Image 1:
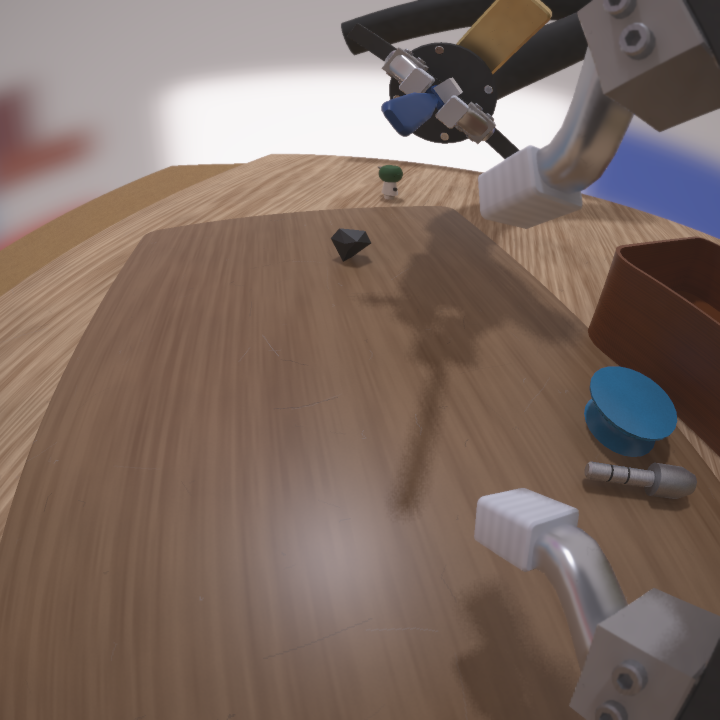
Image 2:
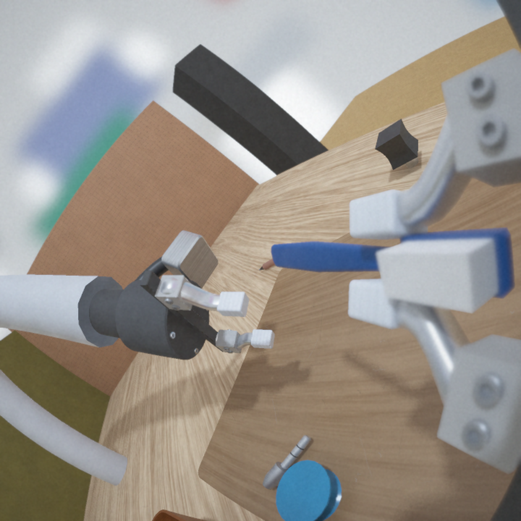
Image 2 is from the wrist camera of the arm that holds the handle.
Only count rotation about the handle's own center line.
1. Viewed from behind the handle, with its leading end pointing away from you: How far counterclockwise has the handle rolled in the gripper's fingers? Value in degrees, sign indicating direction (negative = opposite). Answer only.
+16.1
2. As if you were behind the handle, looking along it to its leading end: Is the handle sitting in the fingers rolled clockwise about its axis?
no
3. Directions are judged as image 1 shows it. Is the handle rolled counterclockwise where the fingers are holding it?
no
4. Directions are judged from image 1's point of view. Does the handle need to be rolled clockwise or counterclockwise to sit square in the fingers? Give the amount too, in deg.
counterclockwise, 16.1°
